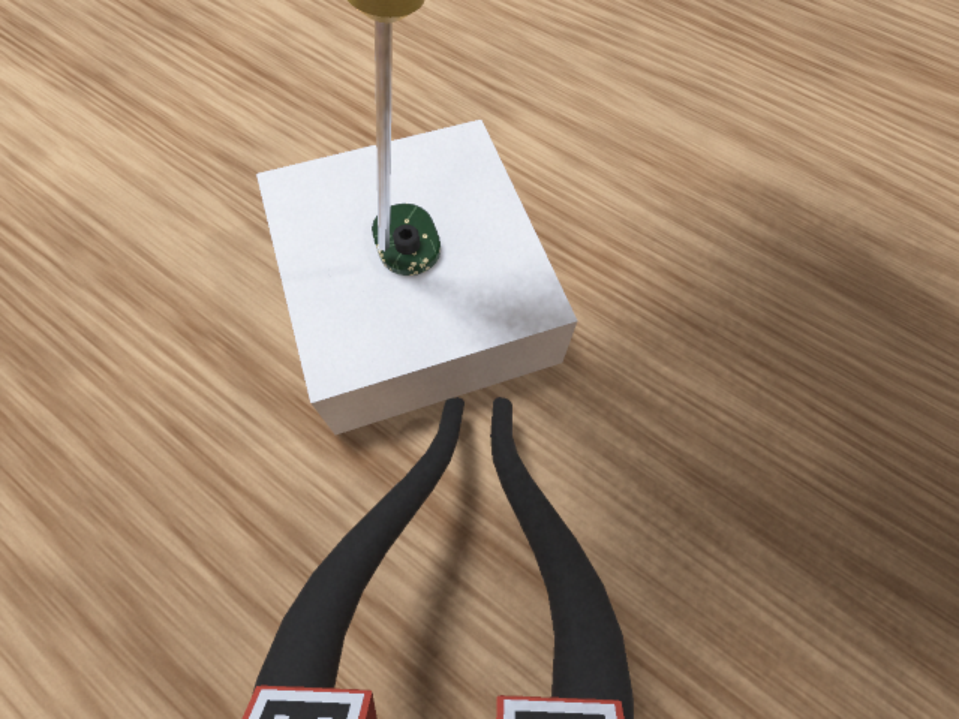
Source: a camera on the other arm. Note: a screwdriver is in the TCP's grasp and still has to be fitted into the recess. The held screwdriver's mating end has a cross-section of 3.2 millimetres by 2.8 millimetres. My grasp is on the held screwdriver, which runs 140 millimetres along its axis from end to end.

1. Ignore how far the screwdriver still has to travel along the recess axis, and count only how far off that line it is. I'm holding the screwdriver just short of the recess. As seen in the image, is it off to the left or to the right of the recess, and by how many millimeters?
To the left, 7 mm

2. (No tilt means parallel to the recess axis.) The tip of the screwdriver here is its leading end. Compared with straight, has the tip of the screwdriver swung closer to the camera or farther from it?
farther

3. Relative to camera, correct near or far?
Far

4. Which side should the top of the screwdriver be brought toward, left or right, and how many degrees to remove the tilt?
Left, 7.9°
